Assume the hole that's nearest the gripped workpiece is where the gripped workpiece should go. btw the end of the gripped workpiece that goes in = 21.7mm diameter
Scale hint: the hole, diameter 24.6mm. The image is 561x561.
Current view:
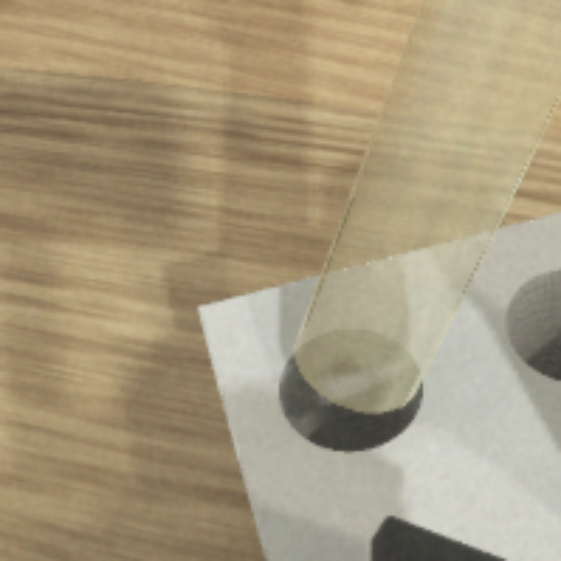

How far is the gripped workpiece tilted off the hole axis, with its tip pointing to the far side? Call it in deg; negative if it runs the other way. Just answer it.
-11
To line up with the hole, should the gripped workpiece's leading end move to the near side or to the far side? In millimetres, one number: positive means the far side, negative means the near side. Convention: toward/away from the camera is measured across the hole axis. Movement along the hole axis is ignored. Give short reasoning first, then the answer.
Tip at [356, 366], hole at [350, 387]
Gap along the axis ≈ 5.5 mm
Pushed straight in, it lands at [357, 383]
Its miss has a component of 4.2 px to the far side
Scale that way ≈ 5.04 px/mm
Offset = 4.2 / 5.04 = 0.8 mm
So: -0.8
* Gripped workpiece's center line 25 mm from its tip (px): [404, 255]
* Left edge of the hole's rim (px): [278, 392]
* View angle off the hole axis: 31 degrees
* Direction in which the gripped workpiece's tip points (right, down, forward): [-0.29, 0.73, 0.62]
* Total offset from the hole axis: 1.4 mm
